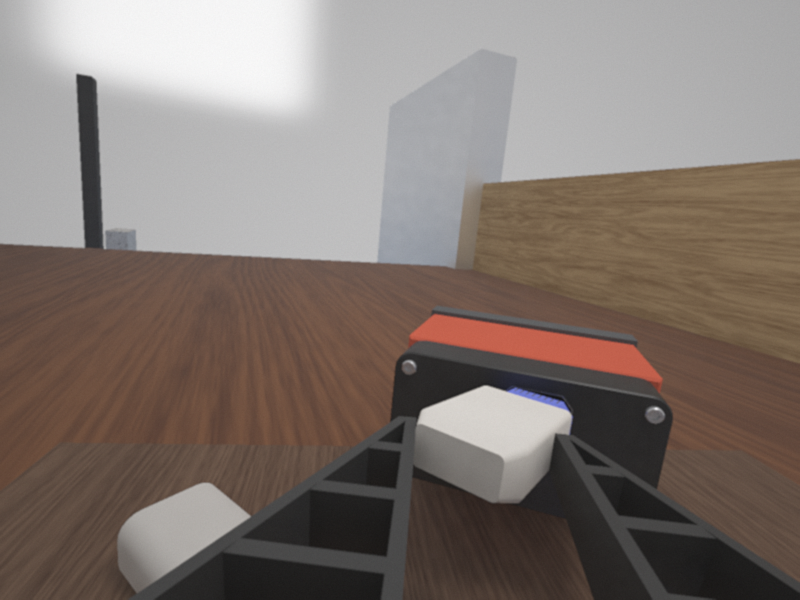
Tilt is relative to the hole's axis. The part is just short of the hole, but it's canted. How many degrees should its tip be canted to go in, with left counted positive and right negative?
+18°
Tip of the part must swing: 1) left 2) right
1
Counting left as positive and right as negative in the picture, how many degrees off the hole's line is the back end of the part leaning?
18°
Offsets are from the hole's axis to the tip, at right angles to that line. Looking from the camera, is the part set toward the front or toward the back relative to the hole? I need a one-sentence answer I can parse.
It is set toward the front.
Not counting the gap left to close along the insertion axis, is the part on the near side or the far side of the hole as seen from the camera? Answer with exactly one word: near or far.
near
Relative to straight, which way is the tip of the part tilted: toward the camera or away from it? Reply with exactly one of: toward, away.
away
